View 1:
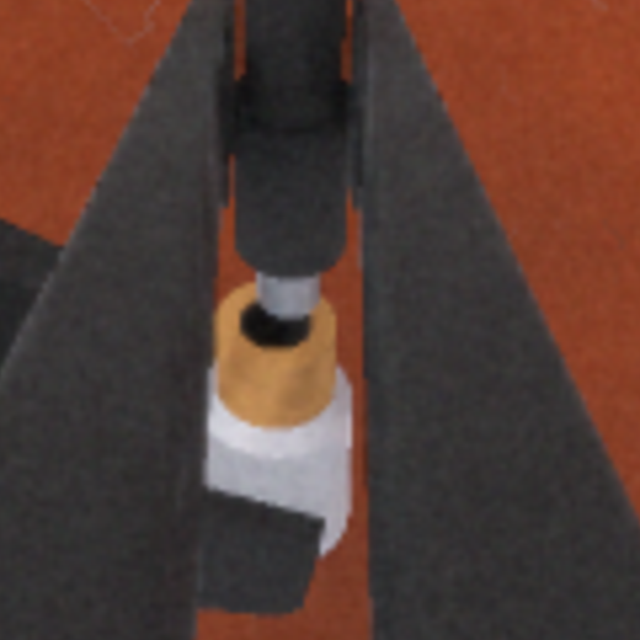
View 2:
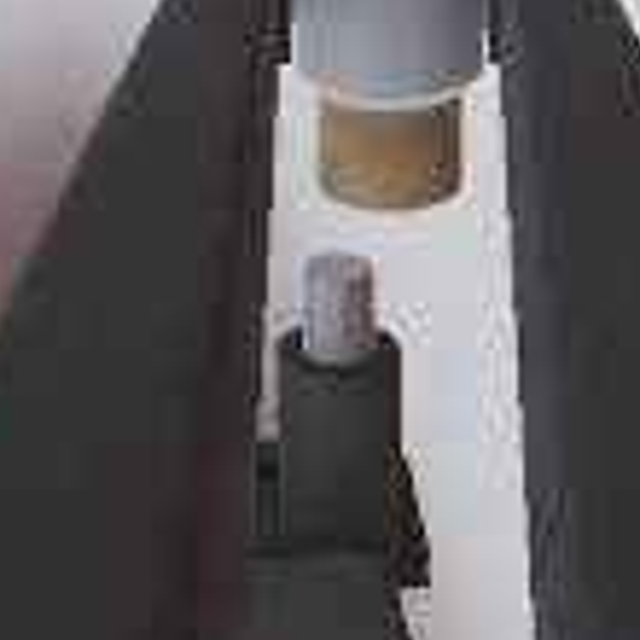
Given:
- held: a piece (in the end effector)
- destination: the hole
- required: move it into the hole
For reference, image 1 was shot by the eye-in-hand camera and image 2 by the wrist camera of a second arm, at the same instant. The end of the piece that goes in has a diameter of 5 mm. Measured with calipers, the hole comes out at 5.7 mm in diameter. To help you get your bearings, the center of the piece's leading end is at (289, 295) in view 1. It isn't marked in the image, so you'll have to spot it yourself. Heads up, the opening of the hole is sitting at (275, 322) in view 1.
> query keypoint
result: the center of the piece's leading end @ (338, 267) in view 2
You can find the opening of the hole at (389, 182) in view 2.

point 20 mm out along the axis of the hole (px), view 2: (389, 452)
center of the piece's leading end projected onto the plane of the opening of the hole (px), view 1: (287, 358)
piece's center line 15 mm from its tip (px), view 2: (339, 466)
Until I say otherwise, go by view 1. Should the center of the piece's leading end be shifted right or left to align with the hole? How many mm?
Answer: left, 1.0 mm
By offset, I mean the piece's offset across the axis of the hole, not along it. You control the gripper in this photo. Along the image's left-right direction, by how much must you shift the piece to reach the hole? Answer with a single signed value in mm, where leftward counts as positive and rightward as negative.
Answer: +1.0 mm
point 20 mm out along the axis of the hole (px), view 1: (278, 137)
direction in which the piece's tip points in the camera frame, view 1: [0.02, 0.83, 0.56]
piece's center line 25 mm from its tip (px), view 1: (293, 48)
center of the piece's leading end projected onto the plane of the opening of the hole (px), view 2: (337, 173)
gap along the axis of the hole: 6.9 mm
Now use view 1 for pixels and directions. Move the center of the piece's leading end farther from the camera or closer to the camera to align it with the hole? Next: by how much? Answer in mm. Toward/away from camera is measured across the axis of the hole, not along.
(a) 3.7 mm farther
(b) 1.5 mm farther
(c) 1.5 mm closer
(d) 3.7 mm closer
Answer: a
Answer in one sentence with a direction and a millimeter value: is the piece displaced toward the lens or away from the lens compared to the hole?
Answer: It is displaced 3.7 mm toward the lens.
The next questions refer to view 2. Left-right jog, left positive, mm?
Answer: -3.5 mm
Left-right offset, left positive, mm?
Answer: 3.5 mm
